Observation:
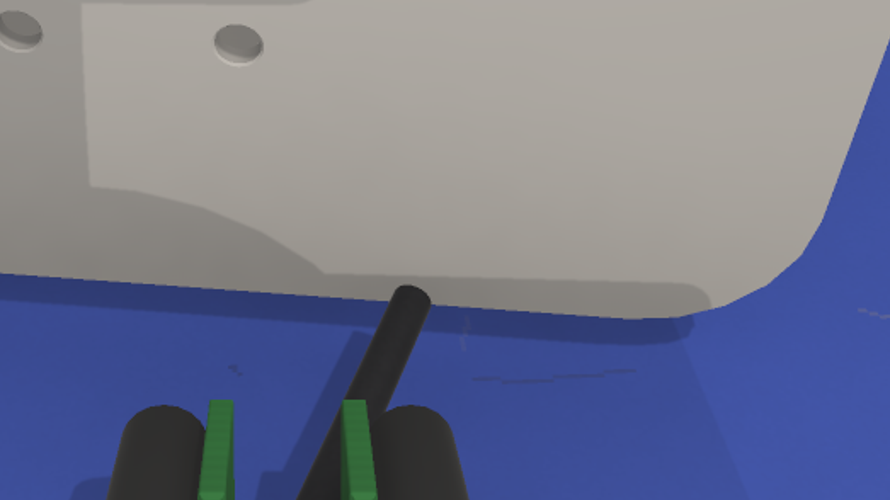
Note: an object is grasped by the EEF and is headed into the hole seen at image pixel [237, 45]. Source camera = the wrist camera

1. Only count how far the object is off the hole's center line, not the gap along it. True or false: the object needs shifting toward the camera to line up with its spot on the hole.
True

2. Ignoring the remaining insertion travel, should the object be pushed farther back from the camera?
No.

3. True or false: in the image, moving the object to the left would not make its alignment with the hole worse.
True

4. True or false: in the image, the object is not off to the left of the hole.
True

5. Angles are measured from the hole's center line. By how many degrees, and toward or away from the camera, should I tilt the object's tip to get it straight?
2 degrees, toward the camera.

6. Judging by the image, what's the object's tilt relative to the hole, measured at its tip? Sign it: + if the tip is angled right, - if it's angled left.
17°
